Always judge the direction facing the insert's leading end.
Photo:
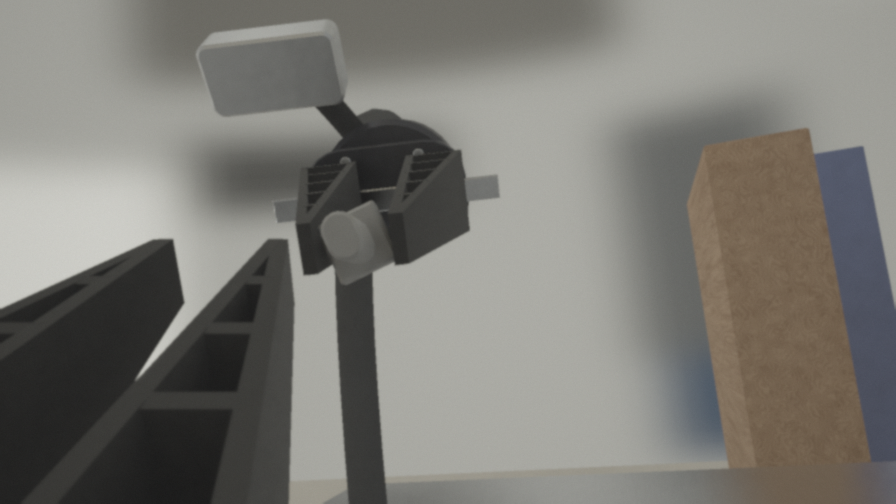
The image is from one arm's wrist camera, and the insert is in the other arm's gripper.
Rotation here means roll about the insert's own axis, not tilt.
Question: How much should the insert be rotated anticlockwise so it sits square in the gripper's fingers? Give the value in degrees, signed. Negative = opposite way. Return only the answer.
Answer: -19.2
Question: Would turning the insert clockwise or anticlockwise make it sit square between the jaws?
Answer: clockwise
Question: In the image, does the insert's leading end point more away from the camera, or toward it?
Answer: toward
